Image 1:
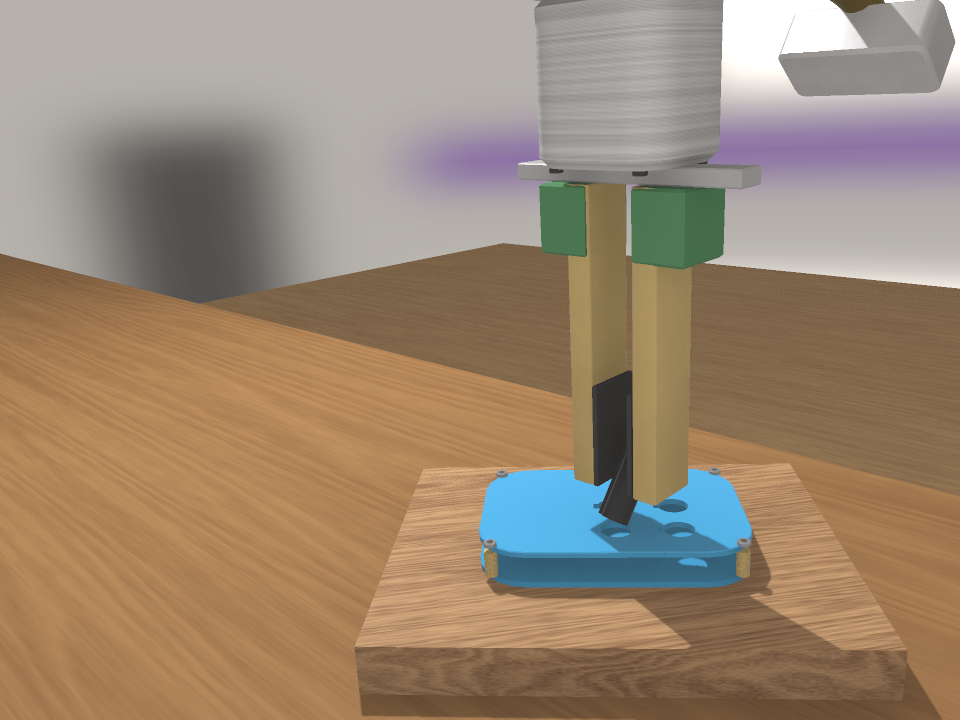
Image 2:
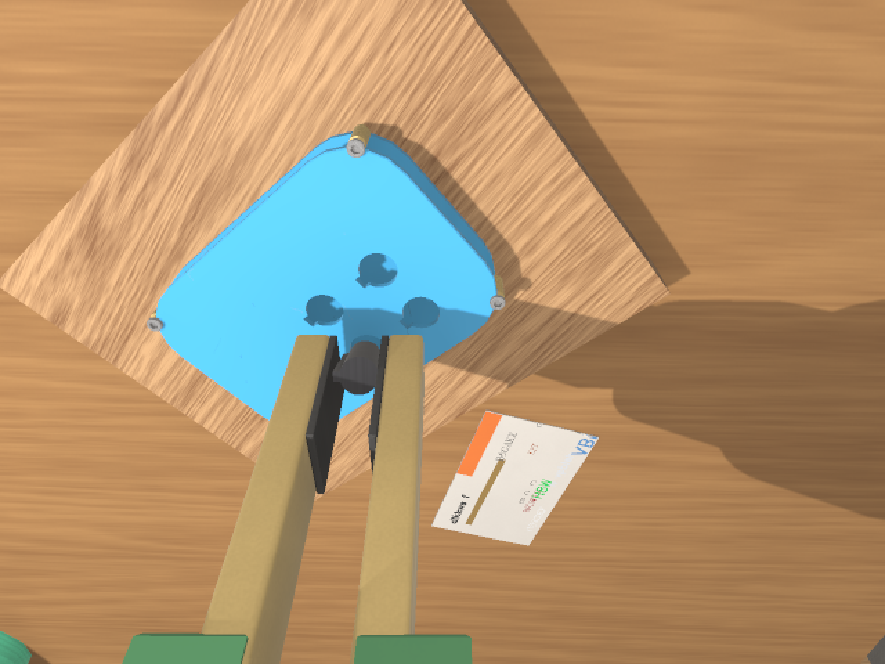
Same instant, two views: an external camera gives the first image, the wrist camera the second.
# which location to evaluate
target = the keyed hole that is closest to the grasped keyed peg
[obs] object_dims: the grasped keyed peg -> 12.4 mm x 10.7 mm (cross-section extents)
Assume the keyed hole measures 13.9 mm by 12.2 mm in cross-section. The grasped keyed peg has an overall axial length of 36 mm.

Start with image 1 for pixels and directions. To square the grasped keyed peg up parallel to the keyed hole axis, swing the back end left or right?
left
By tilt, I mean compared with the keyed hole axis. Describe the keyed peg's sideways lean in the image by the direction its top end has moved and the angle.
Right, 22°
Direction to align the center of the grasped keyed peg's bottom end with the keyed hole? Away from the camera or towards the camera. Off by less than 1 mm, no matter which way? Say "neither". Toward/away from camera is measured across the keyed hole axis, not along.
neither
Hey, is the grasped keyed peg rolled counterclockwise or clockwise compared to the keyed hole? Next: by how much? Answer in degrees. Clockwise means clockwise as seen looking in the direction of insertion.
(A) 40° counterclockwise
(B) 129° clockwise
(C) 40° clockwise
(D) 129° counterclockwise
C
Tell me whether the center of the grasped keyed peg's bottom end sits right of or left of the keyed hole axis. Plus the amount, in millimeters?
left, 0.5 mm
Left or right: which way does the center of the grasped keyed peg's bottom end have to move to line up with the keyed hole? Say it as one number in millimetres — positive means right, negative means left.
0.5
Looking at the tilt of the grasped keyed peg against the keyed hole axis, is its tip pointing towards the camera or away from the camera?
towards
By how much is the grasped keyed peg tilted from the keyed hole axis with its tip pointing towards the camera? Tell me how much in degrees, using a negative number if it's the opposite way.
22
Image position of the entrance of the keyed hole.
[615, 529]
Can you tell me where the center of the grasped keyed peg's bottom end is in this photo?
[614, 520]
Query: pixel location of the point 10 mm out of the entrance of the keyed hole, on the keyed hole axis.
[615, 505]
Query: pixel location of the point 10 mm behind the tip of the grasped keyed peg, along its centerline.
[624, 495]
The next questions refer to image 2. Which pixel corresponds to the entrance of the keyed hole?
[368, 349]
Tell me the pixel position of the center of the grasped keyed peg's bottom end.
[365, 356]
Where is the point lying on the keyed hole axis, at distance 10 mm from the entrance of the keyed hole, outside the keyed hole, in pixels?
[364, 368]
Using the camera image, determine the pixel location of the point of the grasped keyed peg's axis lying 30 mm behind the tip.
[360, 372]
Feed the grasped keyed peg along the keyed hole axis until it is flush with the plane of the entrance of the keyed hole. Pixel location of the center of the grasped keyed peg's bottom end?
[366, 349]
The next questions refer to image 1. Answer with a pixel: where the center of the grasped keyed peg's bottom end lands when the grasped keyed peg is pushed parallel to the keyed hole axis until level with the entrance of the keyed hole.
[614, 529]
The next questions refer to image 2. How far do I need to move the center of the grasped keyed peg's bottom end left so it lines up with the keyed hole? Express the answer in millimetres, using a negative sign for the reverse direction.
-0.5
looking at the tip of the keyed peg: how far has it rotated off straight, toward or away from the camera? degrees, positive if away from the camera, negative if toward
+31°
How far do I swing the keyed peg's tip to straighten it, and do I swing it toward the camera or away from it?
31°, toward the camera
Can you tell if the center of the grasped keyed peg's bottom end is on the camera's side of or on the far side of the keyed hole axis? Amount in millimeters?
far side, 0.2 mm
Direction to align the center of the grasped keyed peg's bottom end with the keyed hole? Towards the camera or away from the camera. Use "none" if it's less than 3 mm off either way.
none
